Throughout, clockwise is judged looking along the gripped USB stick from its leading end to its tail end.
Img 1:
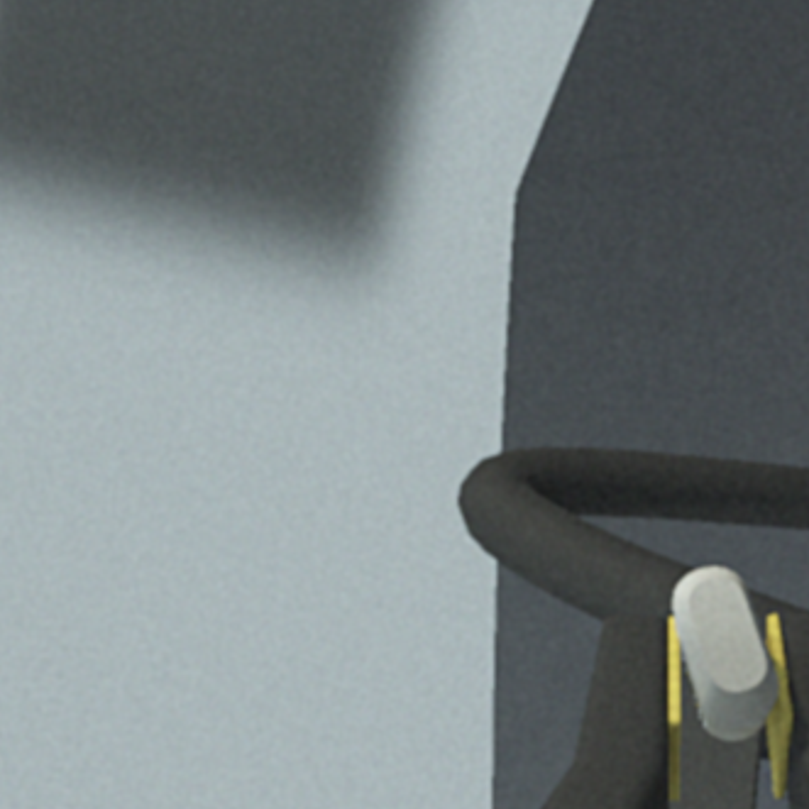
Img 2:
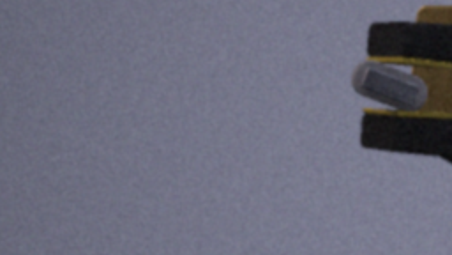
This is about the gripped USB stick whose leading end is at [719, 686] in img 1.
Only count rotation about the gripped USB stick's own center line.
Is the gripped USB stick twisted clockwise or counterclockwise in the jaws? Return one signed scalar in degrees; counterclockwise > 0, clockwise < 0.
-17
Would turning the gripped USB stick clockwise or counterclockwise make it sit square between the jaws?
counterclockwise
